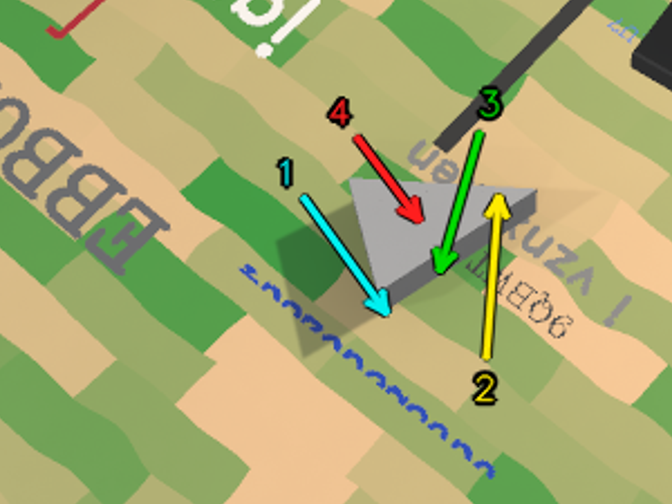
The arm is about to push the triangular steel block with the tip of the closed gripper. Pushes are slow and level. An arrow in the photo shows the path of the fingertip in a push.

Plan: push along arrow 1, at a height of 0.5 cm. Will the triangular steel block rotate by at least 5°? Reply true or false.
true
